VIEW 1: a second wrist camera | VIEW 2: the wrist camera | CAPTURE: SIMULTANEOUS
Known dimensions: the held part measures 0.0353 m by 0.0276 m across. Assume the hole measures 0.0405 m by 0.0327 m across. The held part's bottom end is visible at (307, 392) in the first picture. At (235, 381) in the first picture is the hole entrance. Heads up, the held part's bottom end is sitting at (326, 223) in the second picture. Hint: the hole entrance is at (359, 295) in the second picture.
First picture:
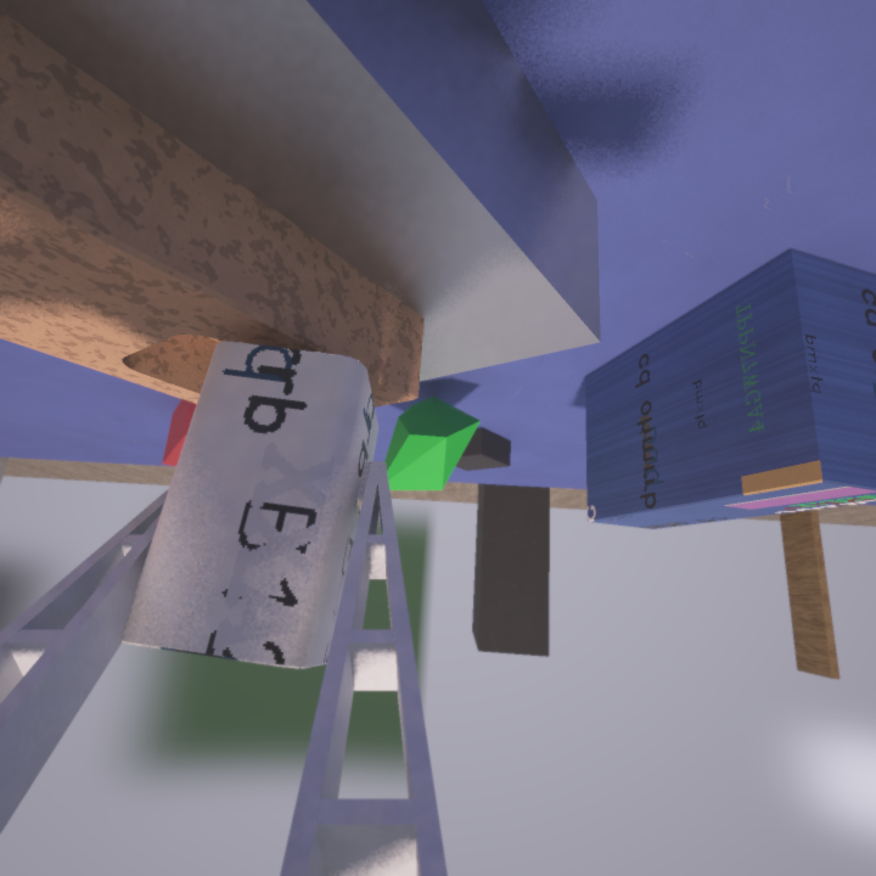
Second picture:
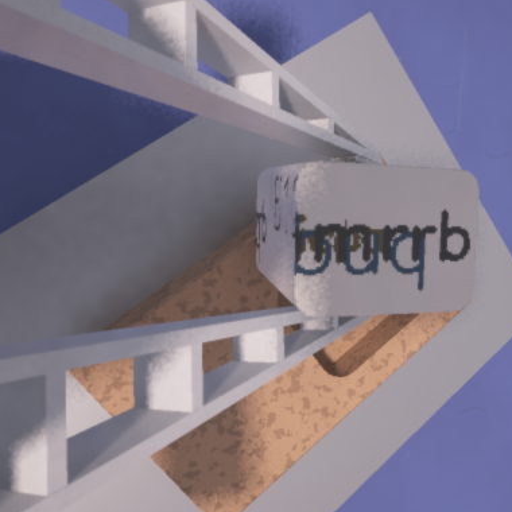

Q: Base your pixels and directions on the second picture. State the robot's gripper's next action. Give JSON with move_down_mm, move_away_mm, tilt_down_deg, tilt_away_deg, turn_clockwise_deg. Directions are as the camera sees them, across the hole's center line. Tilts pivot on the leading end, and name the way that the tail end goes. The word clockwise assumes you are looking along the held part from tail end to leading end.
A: {"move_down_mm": 18.0, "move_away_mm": 14.8, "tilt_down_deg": -5, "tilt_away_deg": 5, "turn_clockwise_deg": -36}
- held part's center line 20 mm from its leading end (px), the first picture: (284, 486)
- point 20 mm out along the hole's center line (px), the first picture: (220, 466)
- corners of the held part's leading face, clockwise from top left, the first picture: (208, 337), (364, 357), (380, 433), (265, 418)
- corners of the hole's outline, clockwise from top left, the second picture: (266, 295), (382, 206), (439, 296), (337, 387)
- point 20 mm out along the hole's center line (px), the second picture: (390, 303)
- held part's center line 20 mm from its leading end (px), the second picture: (347, 229)
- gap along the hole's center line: 5.9 mm
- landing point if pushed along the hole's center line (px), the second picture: (318, 223)
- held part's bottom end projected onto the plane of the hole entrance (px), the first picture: (310, 365)
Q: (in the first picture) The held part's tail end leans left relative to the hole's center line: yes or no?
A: yes
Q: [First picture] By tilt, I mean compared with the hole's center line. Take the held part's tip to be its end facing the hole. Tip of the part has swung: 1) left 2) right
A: 2
